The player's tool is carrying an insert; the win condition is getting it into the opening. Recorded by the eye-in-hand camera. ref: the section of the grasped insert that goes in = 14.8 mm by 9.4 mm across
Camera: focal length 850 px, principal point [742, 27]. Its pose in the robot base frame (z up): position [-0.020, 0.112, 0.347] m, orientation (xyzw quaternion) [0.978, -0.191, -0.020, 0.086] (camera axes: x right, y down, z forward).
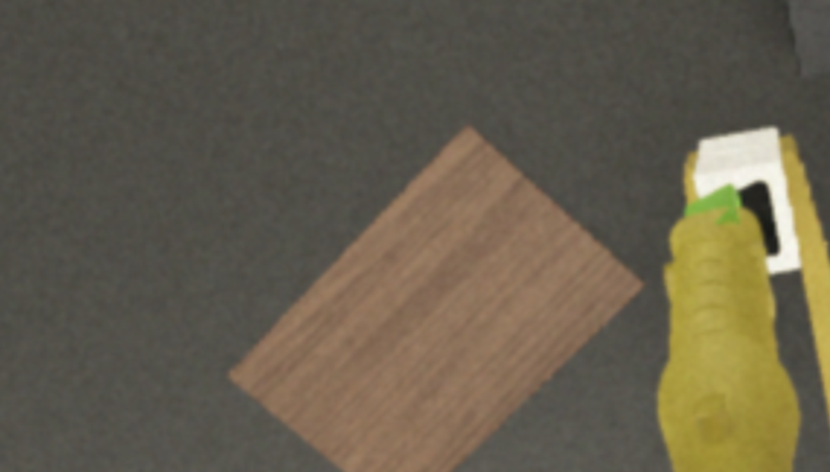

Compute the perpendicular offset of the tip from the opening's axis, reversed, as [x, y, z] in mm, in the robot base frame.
[2.4, -7.8, 0.0]

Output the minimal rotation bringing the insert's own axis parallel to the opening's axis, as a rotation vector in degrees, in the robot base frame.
[-6, -2, 0]

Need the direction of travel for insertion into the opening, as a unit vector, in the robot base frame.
[0.01, 0.00, -1.00]

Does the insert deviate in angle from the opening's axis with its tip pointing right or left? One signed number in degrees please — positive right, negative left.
-4

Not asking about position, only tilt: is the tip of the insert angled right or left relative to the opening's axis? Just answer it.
left

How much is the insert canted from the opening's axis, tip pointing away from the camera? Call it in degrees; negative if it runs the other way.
-5

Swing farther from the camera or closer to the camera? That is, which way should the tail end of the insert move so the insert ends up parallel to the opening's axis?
closer

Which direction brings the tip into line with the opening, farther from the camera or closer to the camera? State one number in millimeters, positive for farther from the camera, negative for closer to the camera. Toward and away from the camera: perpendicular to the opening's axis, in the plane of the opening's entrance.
+6

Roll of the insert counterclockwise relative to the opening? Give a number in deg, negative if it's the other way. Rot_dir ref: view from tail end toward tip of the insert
+2

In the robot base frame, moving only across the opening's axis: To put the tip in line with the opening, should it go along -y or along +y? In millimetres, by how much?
-y, 8 mm
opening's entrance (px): [747, 222]
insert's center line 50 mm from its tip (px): [730, 429]
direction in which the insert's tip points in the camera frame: [-0.06, -0.26, 0.96]
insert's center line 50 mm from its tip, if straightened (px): [699, 396]
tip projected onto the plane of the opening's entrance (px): [720, 191]
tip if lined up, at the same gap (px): [747, 257]
